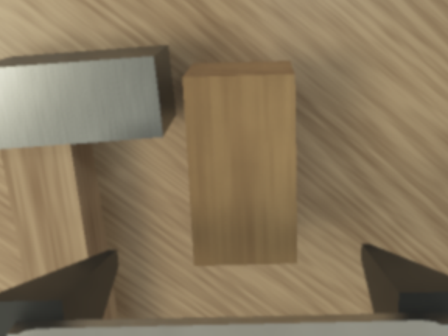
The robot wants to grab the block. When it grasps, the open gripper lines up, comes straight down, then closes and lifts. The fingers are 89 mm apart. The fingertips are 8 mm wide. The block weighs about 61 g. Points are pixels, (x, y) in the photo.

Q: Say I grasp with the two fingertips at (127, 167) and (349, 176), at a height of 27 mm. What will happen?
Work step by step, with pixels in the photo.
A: Way in: clear.
The fingers overlap it by 4 mm from their tips.
Width at the pads: 42 mm
Once gripped, the pads press on it head-on.
Weight: about 61 g
Center of mass: (243, 160), 1 mm horizontally from the middle of where it's gripped
The pads can hold that.
Answer: It's held firmly, and lifts cleanly.
